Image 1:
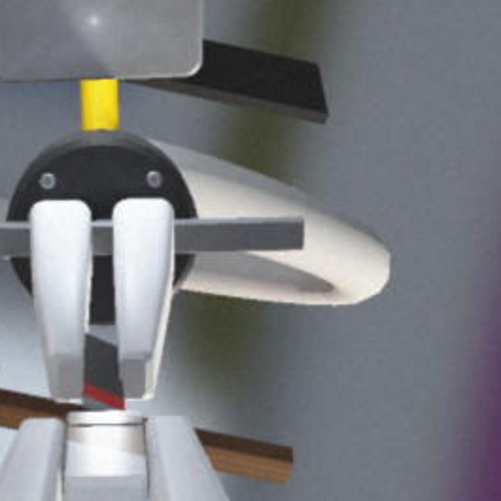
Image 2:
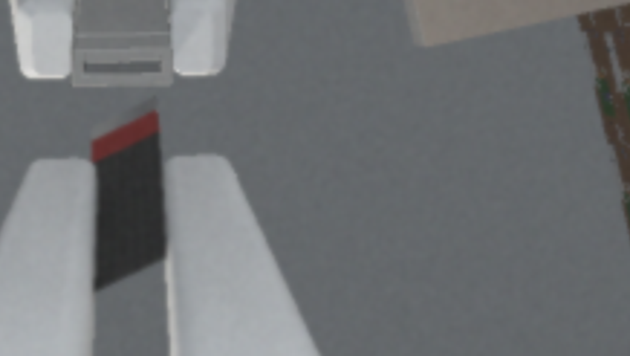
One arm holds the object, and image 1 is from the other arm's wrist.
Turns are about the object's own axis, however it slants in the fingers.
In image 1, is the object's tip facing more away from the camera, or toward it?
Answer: Toward
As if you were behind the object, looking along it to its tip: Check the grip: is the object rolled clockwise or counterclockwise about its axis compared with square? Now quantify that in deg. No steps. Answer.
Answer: 26° counterclockwise
